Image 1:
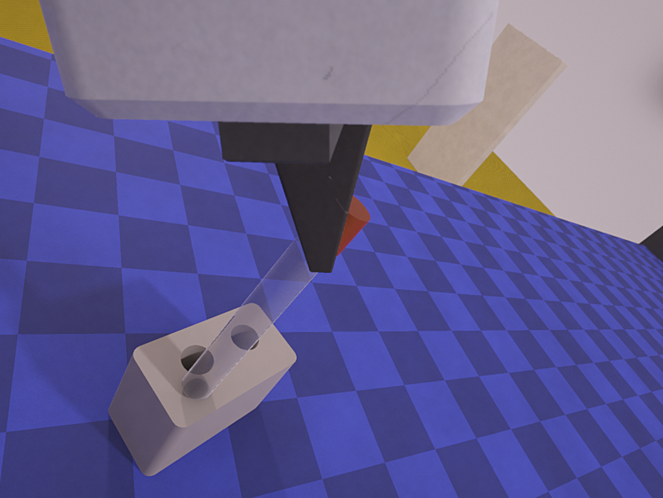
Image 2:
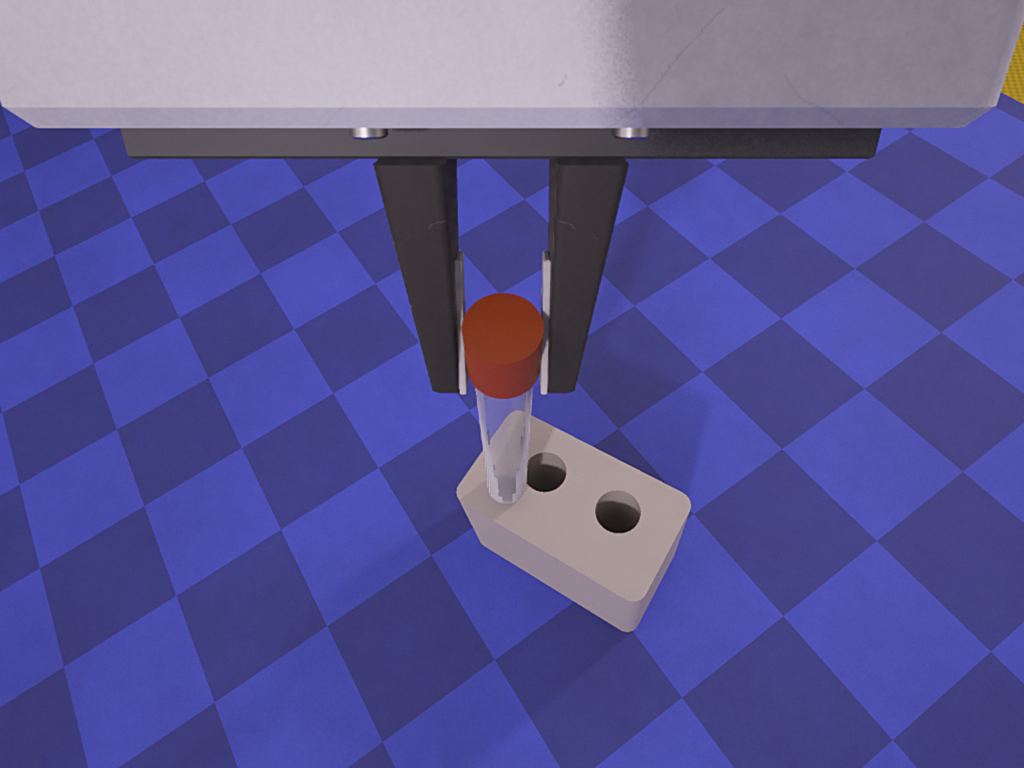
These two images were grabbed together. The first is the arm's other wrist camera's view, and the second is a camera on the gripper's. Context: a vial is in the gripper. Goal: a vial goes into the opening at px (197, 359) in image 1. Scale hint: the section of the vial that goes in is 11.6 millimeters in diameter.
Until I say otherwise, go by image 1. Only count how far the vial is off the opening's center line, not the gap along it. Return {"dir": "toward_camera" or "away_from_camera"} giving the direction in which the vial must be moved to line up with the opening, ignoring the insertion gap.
{"dir": "away_from_camera"}
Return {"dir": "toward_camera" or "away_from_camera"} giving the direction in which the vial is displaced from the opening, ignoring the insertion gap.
{"dir": "toward_camera"}
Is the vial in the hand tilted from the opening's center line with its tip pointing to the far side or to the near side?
near side
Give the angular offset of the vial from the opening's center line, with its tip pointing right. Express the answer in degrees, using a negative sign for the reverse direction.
-5
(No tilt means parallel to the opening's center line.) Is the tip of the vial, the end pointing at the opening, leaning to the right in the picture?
No
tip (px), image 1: [195, 387]
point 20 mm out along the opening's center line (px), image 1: [215, 330]
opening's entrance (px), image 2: [544, 471]
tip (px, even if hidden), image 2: [506, 485]
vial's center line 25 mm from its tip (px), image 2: [506, 458]
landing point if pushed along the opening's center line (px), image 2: [507, 486]
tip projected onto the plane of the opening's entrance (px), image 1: [194, 388]
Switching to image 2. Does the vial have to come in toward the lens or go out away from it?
out
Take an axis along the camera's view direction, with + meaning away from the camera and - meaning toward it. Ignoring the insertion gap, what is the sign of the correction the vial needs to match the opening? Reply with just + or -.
+
